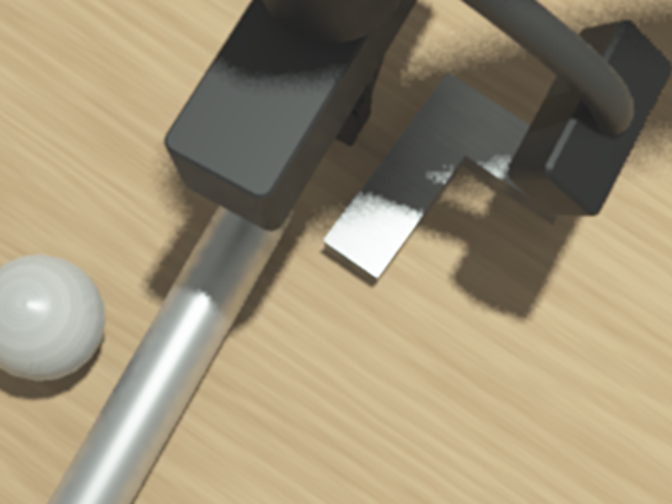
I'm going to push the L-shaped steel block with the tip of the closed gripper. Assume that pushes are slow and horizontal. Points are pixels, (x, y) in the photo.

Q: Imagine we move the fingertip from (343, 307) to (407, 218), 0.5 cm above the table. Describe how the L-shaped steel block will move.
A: It slides along with almost no turn.
